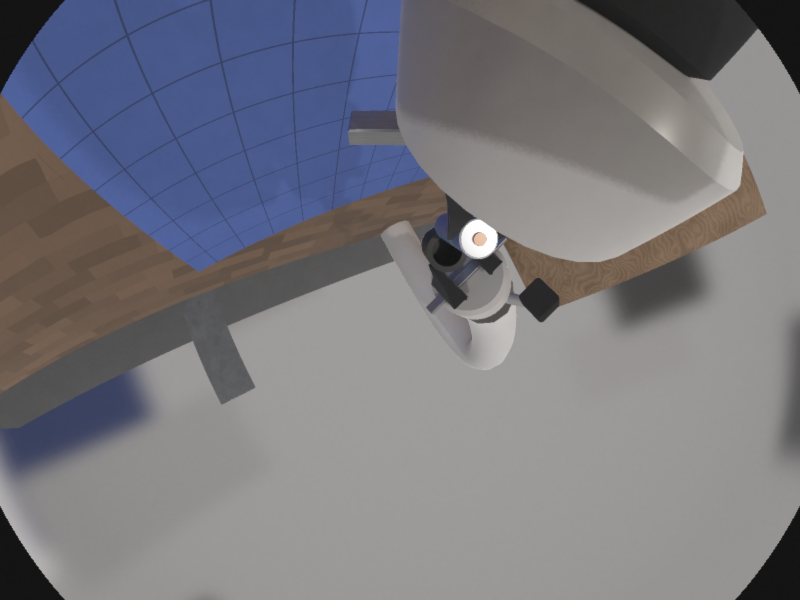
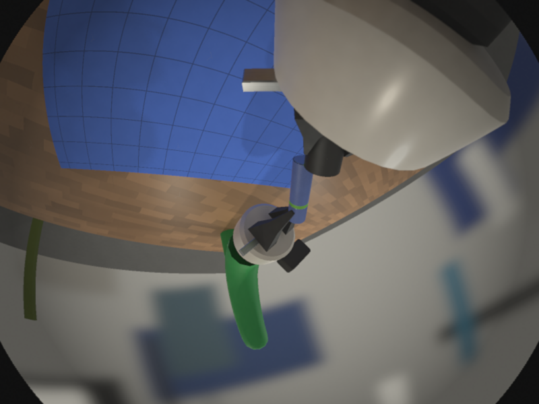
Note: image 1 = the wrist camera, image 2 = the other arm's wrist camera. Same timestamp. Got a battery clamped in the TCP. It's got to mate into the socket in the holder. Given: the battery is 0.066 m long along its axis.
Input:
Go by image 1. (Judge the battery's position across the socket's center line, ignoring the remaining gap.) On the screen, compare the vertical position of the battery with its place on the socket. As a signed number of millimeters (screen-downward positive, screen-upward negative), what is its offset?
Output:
-17 mm
